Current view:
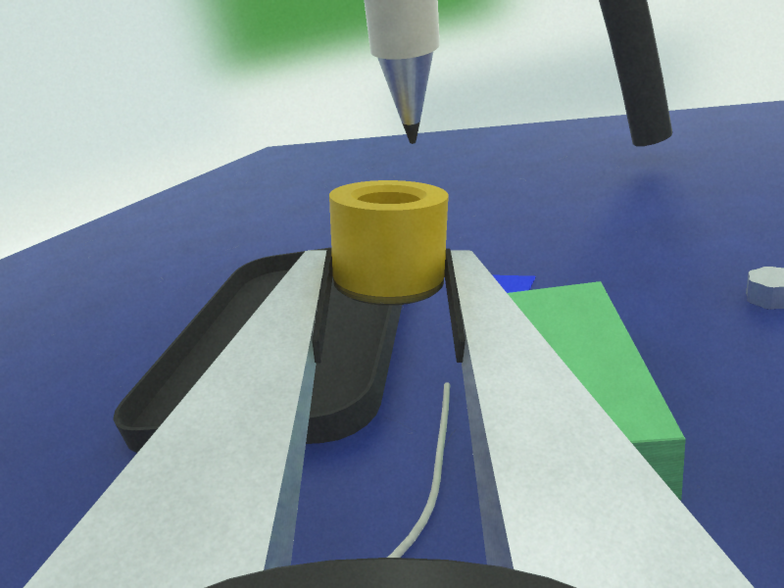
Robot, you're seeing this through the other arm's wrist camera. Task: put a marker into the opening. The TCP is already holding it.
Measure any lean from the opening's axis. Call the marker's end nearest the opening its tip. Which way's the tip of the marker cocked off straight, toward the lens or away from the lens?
Away

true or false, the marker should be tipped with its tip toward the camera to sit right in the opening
true

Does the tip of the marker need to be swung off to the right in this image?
No.

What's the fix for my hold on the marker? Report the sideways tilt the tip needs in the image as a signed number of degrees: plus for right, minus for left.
-6°

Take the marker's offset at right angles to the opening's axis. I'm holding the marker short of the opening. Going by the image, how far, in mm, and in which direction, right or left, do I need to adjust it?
6.0 mm, left

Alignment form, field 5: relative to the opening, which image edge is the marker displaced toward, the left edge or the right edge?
Right edge

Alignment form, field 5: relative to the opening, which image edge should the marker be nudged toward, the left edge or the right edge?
Left edge
